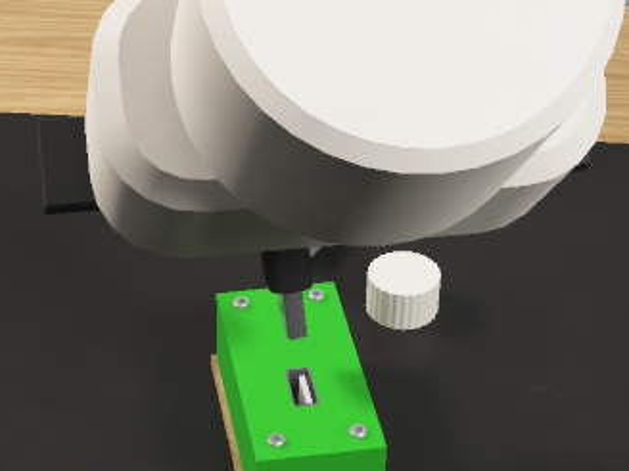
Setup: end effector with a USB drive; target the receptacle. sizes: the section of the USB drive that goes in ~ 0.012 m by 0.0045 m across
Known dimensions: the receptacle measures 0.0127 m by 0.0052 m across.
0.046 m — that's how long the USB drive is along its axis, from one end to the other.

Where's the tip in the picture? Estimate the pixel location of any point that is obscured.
(294, 330)
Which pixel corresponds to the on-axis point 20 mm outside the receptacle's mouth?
(303, 321)
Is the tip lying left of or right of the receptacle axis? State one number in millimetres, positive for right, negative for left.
-2.1
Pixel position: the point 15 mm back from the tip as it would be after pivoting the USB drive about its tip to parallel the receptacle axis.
(295, 279)
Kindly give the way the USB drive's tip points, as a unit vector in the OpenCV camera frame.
[0.13, 0.92, 0.37]
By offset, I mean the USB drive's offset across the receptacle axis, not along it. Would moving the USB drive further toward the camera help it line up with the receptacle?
Yes
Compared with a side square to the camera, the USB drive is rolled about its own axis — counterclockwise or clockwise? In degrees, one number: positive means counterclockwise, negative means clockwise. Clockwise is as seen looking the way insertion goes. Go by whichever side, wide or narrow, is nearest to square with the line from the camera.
+6.9
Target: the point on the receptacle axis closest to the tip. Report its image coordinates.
(303, 342)
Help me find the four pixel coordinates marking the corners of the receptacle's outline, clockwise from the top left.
(286, 370), (307, 368), (317, 403), (295, 405)
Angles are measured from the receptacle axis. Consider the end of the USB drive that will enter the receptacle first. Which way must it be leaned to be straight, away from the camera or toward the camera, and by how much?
Away from the camera, 17.6°
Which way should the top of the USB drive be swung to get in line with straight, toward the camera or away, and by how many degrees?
Toward the camera, 17.6°
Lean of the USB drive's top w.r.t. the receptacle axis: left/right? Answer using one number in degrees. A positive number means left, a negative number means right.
+7.5
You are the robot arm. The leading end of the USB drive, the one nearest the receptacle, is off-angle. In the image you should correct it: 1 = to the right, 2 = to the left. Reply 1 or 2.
2
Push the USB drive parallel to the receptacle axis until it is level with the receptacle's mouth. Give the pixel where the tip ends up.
(293, 374)
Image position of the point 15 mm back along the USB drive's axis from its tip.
(286, 270)
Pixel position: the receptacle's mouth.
(301, 386)
